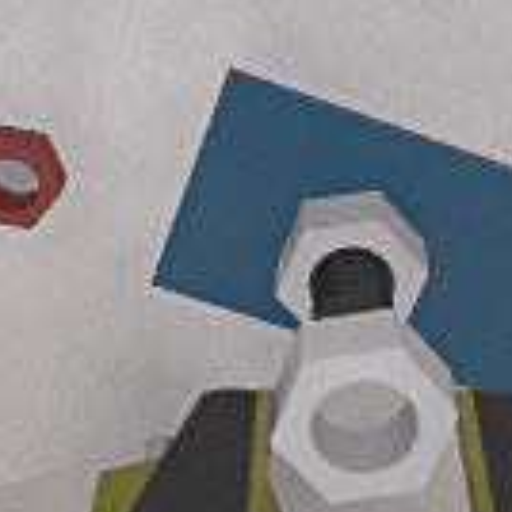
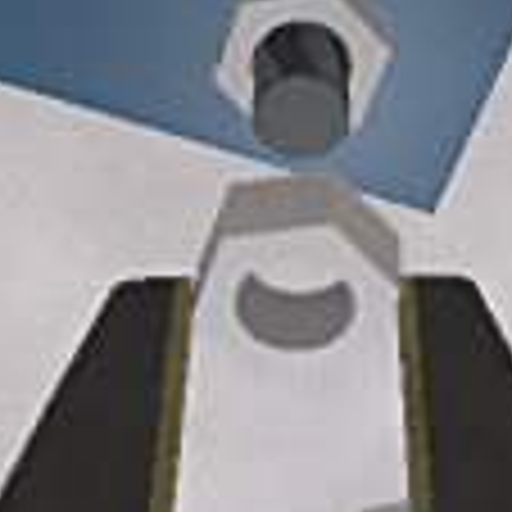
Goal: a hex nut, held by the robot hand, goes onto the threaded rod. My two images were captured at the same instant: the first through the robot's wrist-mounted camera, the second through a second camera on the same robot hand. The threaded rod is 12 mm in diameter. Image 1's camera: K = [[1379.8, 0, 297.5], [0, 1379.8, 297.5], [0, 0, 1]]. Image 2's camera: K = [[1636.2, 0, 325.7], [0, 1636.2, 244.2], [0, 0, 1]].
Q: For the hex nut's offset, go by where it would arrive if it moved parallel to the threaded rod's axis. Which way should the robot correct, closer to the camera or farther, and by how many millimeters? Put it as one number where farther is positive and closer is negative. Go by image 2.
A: -5.0 mm
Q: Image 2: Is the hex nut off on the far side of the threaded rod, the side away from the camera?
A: Yes
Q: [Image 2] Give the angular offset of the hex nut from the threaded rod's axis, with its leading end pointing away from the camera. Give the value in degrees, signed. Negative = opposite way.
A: -4
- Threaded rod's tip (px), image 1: (353, 333)
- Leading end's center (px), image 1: (359, 384)
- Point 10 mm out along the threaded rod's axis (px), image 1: (355, 373)
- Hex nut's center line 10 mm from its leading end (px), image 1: (364, 427)
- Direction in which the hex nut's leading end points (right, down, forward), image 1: [-0.02, -0.44, 0.90]
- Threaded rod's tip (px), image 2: (300, 117)
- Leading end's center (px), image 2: (298, 247)
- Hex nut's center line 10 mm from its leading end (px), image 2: (294, 304)
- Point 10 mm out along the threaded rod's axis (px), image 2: (300, 160)
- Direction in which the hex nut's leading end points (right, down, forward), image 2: [0.03, -0.60, 0.80]
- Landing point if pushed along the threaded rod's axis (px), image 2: (300, 155)
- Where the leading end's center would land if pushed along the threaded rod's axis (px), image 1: (355, 301)
